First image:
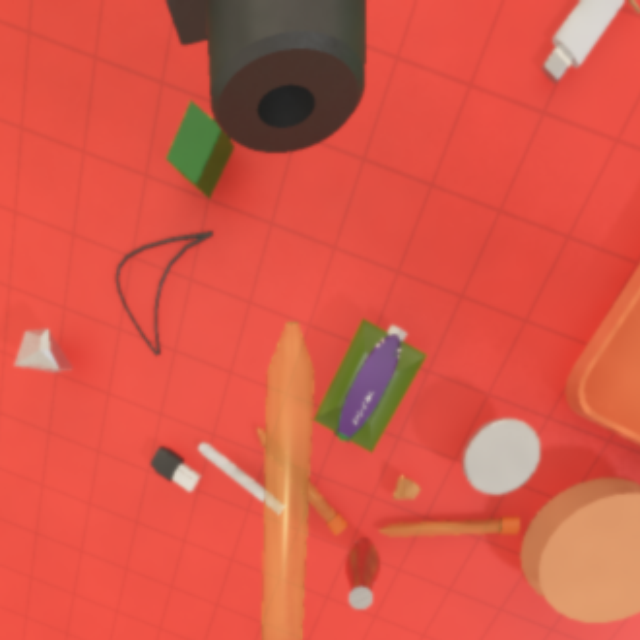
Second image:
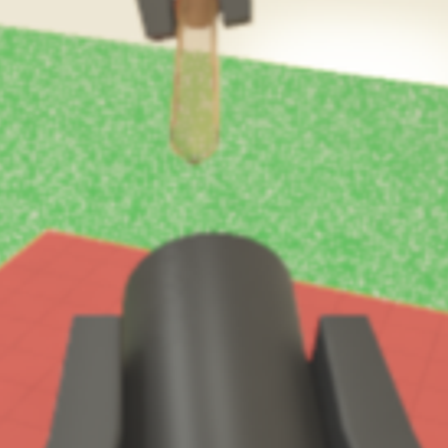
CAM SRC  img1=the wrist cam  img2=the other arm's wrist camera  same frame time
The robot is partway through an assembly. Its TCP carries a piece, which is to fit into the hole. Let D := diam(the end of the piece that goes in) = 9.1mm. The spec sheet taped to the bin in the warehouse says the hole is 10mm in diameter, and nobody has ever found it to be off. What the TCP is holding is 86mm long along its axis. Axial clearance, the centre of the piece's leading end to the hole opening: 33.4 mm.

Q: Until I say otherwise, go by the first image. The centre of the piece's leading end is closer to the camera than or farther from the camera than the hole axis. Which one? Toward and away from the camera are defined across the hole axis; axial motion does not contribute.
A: closer
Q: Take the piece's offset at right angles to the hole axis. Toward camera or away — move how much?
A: 2 mm away from the camera.
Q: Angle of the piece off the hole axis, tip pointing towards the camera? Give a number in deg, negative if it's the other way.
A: 6
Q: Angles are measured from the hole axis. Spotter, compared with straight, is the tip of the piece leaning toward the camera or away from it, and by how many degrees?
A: Toward the camera, 6°
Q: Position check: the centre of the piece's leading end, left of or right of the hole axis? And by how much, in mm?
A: 0 mm
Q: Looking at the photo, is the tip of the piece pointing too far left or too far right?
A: It's pointing too far right.
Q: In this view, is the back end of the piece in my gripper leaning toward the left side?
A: Yes
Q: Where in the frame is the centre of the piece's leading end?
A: (292,323)
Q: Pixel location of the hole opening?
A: (286,107)
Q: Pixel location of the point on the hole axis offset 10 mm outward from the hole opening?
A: (287,177)
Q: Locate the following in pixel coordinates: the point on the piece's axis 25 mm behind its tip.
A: (287,469)
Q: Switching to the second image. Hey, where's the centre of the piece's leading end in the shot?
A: (193,159)
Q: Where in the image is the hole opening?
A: (208,295)
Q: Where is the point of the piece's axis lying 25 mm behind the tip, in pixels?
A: (195,98)
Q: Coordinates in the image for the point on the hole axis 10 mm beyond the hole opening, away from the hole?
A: (204,254)
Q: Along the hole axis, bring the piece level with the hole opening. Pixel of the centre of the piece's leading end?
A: (205,283)
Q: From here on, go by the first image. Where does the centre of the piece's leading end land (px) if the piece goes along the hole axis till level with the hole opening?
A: (288,96)
